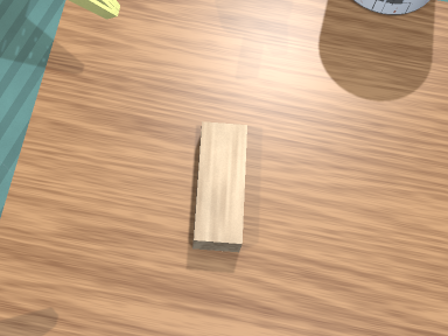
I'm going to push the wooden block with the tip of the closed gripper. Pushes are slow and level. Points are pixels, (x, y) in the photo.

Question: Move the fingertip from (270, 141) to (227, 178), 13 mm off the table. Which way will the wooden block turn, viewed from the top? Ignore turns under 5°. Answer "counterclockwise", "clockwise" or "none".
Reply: counterclockwise
